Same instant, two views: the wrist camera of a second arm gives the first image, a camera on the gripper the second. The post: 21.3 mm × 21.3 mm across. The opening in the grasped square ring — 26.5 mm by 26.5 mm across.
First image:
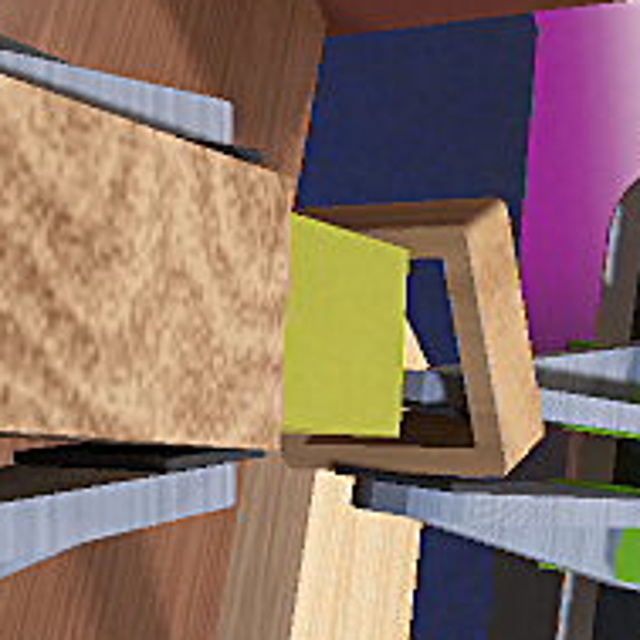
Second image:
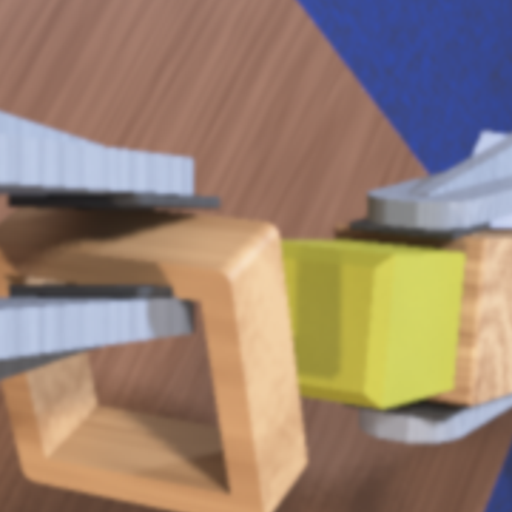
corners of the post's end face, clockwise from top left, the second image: (263, 255), (375, 267), (364, 393), (253, 376)
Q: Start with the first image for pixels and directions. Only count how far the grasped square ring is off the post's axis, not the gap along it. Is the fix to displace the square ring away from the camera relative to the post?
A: No
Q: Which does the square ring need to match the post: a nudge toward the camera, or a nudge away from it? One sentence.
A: It needs a nudge toward the camera.
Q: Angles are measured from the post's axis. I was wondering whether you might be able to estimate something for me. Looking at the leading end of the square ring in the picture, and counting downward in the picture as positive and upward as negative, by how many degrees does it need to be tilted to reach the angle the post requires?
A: -26°
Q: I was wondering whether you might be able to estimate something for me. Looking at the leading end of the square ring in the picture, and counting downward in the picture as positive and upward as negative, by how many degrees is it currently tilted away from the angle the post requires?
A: +26°
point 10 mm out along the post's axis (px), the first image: (369, 351)
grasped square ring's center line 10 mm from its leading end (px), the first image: (403, 328)
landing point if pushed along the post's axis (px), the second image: (263, 322)
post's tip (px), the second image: (312, 323)
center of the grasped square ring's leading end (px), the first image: (369, 355)
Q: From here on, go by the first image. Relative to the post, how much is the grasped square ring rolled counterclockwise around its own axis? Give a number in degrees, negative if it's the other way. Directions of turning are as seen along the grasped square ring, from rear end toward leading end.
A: -1
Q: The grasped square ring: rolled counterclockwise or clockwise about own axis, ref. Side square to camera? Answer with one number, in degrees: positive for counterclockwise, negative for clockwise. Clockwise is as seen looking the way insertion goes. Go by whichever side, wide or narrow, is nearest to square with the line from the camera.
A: 33
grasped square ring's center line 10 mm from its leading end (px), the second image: (127, 374)
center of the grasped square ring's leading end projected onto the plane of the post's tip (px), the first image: (273, 337)
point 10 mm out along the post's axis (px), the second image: (279, 327)
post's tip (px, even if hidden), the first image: (330, 344)
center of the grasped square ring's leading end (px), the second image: (169, 333)
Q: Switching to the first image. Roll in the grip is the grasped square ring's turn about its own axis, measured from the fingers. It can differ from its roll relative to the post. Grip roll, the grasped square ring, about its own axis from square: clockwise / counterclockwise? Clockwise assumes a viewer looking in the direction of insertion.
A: clockwise
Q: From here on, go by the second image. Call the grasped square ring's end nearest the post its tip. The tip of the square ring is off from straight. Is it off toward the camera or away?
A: toward
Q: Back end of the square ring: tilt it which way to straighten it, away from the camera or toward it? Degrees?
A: Toward the camera, 5°
